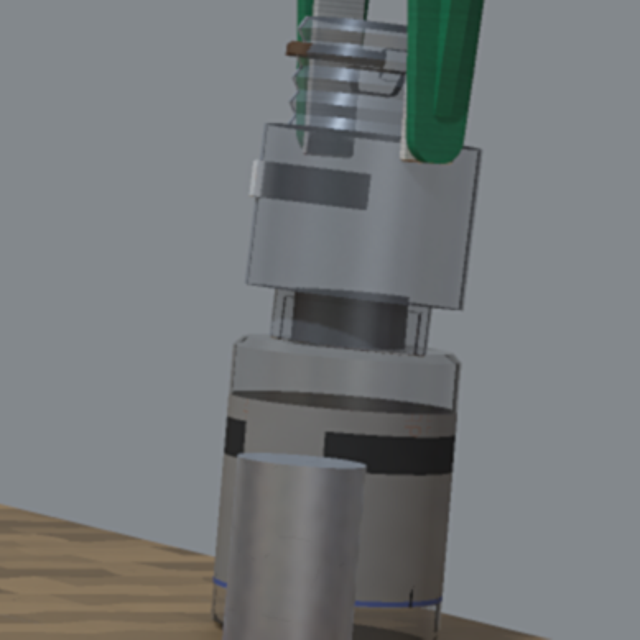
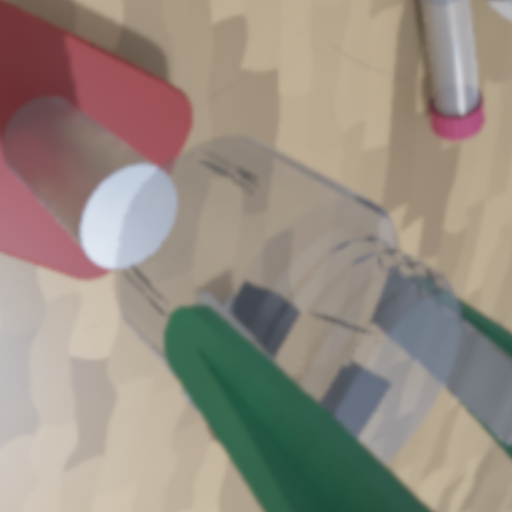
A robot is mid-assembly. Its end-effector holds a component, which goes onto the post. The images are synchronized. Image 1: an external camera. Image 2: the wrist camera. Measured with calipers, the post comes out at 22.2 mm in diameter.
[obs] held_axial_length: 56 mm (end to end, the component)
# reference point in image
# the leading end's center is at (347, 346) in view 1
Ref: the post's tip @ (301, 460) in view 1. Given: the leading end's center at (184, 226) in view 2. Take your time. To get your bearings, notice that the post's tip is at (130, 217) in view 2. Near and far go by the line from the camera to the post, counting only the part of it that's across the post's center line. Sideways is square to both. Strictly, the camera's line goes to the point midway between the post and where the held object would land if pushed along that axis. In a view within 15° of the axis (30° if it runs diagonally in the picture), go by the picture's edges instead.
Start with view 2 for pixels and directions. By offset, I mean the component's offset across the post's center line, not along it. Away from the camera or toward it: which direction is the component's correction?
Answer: Away from the camera.

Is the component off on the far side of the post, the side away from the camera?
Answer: No
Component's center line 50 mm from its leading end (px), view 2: (367, 373)
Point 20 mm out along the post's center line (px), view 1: (311, 344)
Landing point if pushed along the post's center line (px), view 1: (338, 461)

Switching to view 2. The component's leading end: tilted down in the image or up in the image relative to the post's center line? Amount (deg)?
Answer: Down, 2.1°

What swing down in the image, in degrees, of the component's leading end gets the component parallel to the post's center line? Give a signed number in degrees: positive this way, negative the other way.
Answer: -2.1

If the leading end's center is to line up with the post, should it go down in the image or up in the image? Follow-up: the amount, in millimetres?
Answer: Down, 5 mm

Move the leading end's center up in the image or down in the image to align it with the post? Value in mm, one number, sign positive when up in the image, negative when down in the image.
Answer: -5
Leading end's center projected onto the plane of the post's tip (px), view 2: (131, 182)
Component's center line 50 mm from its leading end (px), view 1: (382, 60)
